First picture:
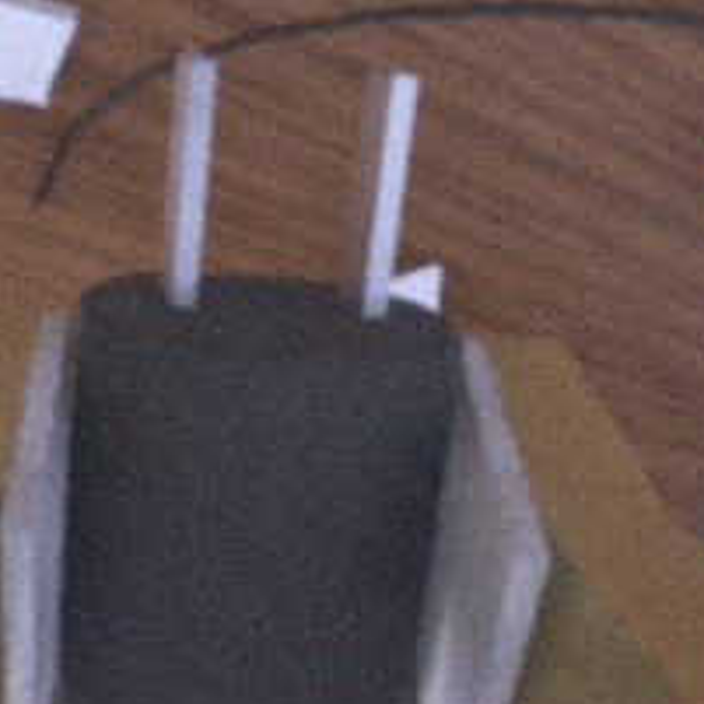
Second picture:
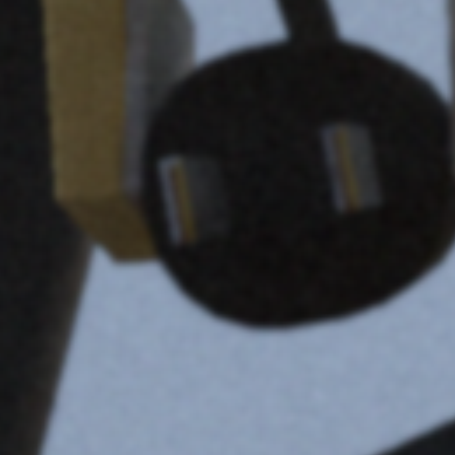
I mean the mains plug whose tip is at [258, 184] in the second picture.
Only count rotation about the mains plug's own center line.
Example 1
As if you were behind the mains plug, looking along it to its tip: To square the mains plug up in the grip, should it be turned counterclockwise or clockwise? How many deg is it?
counterclockwise, 8°
